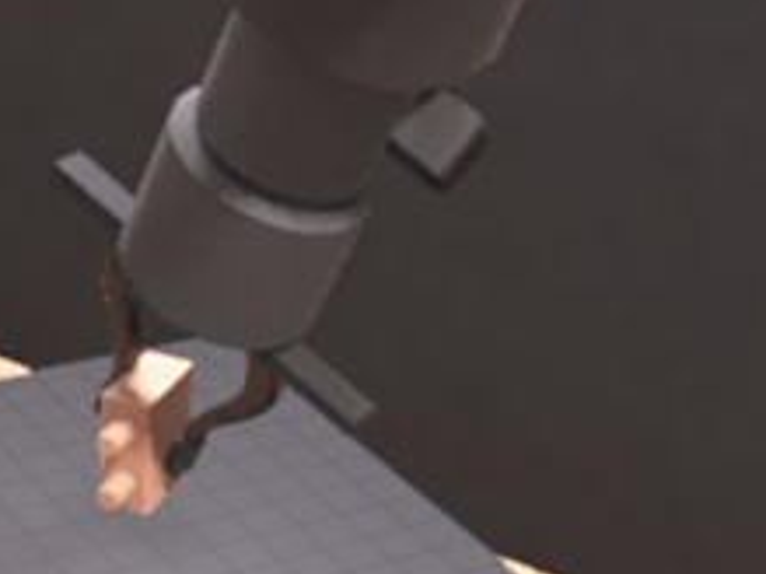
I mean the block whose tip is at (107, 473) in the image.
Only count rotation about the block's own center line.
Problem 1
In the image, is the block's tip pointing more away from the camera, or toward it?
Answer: toward

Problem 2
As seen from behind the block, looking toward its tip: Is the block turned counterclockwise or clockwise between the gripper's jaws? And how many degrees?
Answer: 23° clockwise

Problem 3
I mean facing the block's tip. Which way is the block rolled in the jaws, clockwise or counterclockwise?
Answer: counterclockwise

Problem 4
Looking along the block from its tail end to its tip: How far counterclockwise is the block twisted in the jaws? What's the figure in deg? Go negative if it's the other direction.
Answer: -23

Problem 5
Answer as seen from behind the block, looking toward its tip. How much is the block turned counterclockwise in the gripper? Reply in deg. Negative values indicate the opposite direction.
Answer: -23
